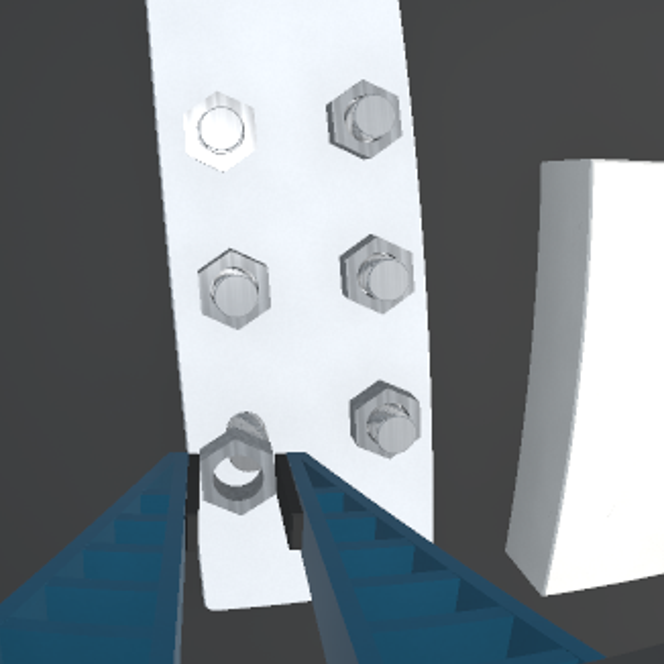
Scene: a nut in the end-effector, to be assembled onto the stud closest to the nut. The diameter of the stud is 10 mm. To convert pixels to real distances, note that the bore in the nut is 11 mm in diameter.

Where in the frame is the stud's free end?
(249, 453)
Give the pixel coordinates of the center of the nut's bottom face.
(236, 464)
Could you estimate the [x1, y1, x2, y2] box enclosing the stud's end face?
[228, 433, 270, 472]
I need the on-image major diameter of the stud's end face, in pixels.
42
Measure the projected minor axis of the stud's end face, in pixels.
38
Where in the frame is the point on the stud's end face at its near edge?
(247, 433)
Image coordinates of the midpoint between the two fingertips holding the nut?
(237, 468)
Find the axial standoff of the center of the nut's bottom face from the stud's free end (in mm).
0
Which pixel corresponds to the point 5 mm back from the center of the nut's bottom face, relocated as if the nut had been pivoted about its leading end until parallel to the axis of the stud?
(237, 472)
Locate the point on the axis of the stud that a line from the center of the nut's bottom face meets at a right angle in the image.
(249, 453)
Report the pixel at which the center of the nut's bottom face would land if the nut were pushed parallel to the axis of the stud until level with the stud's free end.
(236, 463)
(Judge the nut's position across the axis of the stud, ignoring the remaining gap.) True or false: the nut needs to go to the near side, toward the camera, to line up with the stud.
True
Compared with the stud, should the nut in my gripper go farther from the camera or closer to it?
It should go closer to the camera.
